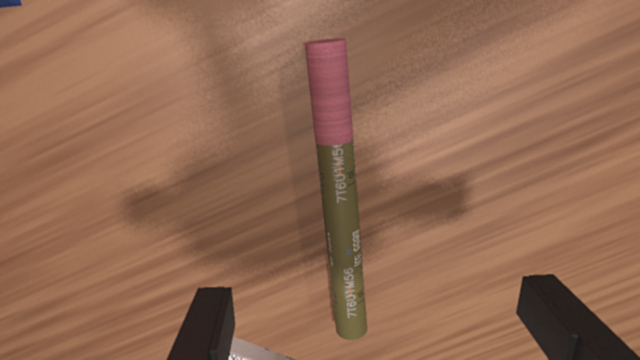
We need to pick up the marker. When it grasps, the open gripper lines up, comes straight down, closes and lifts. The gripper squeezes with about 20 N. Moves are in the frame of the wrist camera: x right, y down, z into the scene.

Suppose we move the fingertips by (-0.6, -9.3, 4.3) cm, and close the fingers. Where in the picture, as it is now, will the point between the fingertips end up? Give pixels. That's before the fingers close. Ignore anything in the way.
(348, 35)

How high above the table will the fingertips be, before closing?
0.5 cm

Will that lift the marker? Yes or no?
Yes

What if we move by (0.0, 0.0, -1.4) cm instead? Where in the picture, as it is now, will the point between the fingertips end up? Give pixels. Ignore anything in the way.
(384, 313)

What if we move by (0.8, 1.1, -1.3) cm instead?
(412, 354)

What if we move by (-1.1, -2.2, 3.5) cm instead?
(337, 216)

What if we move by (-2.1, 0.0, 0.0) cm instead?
(306, 299)

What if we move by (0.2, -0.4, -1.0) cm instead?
(391, 295)

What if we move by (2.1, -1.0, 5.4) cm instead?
(411, 241)

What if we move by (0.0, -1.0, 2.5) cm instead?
(368, 253)
